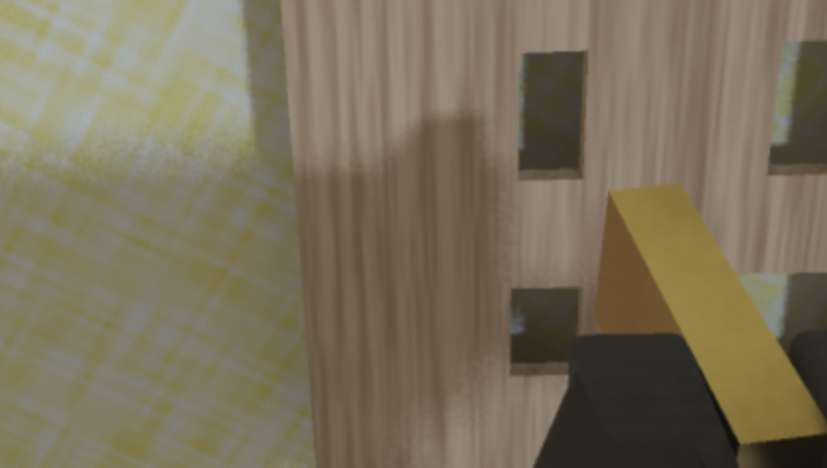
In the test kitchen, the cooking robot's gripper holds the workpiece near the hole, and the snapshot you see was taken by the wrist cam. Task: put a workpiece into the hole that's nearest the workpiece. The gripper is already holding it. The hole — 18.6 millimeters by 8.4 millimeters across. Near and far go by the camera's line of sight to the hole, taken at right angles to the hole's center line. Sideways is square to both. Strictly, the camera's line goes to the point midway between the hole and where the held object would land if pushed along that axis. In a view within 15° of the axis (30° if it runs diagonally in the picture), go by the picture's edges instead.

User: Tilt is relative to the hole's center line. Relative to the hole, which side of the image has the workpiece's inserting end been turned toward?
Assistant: Left
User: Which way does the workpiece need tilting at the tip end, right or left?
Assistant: Right
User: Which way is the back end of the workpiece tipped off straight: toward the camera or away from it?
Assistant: The back end is tipped away from the camera.
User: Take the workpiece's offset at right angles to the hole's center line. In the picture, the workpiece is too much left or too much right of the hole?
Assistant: Too much right
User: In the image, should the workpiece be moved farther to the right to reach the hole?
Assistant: No
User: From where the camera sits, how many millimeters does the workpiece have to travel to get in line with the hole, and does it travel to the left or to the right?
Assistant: 3.4 mm, to the left
